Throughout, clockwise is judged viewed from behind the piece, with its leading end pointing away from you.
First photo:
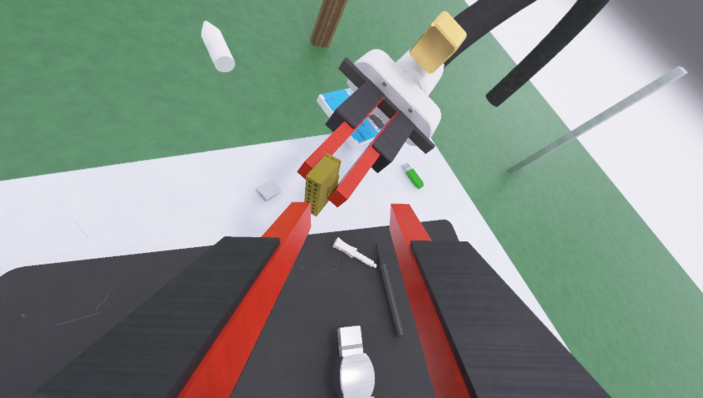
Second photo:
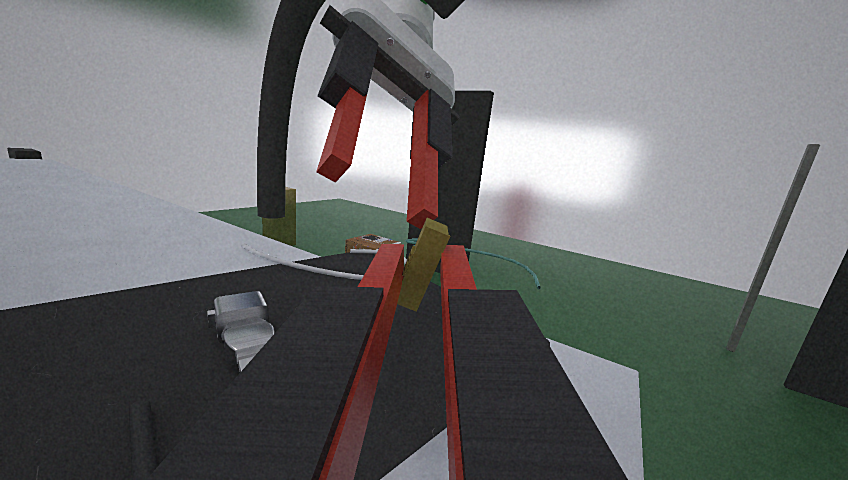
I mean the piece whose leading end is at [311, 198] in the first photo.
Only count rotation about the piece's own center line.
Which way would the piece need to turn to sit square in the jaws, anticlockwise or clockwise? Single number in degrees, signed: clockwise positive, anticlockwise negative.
-22

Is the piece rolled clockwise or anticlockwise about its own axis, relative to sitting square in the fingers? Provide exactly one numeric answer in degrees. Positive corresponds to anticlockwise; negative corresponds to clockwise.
-22
